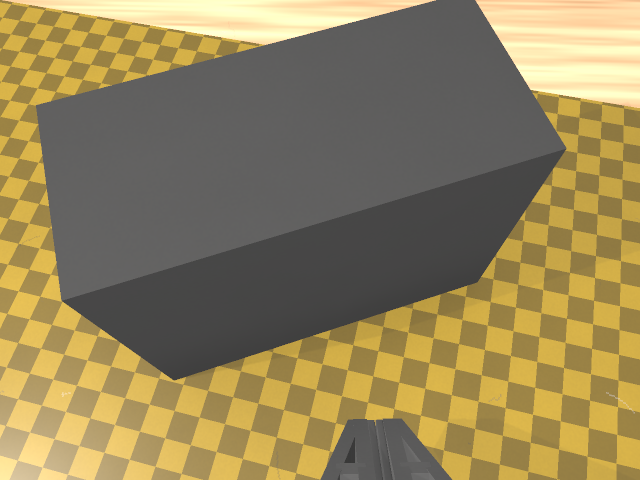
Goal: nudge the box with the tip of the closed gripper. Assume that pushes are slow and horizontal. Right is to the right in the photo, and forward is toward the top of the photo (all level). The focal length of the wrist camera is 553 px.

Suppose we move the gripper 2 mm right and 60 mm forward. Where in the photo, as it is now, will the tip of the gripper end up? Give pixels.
[372, 217]

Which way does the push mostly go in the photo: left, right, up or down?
up

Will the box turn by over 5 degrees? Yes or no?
Yes
